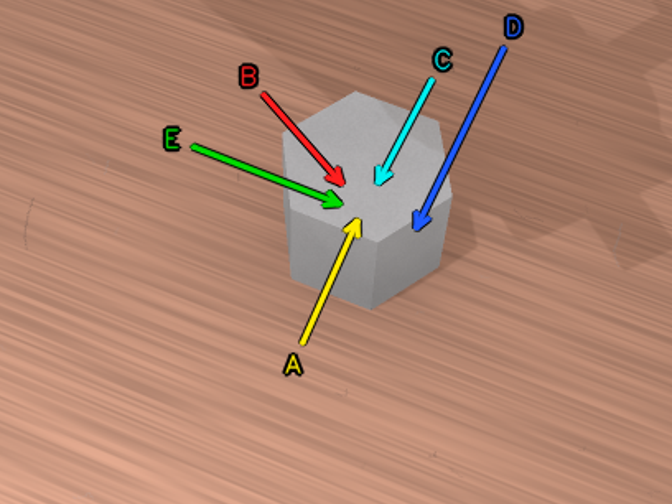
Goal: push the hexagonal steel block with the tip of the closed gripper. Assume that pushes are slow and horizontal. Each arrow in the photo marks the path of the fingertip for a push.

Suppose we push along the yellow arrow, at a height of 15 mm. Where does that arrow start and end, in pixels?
From (302, 342) to (357, 221)

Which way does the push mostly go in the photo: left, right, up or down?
up

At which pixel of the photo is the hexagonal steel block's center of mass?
(363, 201)

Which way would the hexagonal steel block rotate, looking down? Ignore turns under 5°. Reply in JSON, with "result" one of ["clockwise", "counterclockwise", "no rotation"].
{"result": "no rotation"}
